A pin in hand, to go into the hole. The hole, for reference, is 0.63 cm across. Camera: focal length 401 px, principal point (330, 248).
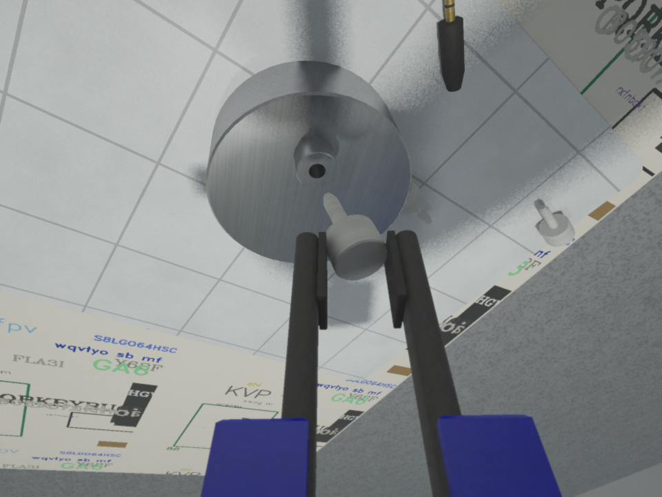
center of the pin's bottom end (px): (327, 196)
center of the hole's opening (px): (317, 171)
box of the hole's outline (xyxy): [308, 163, 325, 178]
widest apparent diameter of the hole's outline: 17 px
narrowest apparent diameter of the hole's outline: 15 px
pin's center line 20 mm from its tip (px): (348, 236)
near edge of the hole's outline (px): (315, 163)
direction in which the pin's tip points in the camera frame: [-0.32, -0.68, 0.66]
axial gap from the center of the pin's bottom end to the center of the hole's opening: 18 mm
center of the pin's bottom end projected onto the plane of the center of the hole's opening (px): (321, 166)
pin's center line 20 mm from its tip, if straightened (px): (336, 237)
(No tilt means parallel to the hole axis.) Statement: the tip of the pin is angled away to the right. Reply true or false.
false
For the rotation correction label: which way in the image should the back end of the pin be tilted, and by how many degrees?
Left, 11°
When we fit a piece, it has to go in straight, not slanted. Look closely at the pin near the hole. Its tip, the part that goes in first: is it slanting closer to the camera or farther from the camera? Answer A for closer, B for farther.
A
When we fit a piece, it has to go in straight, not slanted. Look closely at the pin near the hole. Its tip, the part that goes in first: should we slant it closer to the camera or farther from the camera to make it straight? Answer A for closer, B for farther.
B
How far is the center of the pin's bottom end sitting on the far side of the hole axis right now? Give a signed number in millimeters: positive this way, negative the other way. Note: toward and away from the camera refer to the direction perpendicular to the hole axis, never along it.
-1
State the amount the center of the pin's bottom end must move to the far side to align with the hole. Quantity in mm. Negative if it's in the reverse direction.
1
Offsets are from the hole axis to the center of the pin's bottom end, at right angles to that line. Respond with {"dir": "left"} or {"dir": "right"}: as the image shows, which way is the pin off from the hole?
{"dir": "right"}
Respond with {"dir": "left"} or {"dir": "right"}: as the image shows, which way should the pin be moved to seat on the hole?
{"dir": "left"}
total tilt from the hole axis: 11°
